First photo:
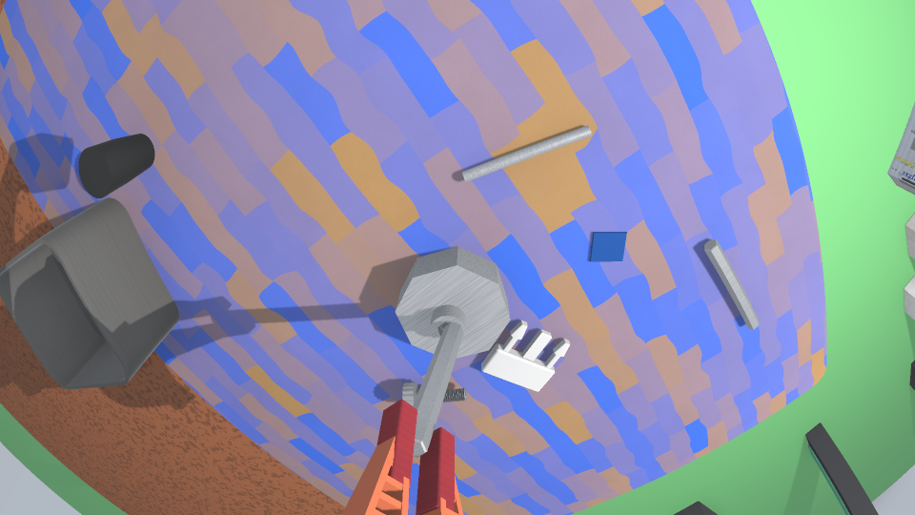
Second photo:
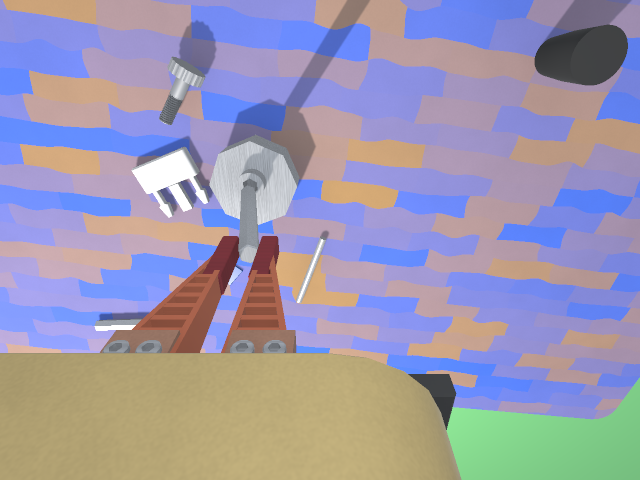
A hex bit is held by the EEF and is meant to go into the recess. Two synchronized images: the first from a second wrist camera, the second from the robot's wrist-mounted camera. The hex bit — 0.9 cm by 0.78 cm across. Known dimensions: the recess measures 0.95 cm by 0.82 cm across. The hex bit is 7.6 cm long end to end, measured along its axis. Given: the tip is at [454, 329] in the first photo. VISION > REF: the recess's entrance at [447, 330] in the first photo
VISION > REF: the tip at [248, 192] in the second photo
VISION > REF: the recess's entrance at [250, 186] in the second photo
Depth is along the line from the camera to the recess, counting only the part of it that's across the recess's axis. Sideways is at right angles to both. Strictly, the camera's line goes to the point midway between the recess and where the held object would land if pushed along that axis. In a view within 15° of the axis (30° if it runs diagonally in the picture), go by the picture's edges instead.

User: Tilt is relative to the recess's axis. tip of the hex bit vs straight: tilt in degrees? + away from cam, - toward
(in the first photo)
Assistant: +8°

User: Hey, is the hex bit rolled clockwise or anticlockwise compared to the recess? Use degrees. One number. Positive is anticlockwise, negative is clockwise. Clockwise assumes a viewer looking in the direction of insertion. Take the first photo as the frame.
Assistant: +6

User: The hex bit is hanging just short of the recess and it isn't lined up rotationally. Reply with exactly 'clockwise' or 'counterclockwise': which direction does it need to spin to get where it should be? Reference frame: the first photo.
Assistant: clockwise

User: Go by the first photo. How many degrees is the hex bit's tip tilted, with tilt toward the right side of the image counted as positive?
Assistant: 8°

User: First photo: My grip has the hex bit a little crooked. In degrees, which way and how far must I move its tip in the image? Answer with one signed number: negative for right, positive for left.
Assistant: 8°
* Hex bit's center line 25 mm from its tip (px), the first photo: [443, 359]
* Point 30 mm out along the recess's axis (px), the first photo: [444, 375]
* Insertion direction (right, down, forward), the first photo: [0.02, -0.44, 0.90]
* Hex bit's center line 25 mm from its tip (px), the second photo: [248, 207]
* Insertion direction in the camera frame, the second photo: [0.00, -0.46, 0.89]
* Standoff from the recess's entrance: 1.3 mm
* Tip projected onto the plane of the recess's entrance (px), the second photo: [249, 191]
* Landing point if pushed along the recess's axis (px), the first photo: [454, 328]

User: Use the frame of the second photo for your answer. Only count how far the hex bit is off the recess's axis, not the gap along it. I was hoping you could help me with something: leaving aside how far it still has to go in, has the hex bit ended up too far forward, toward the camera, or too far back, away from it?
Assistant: back
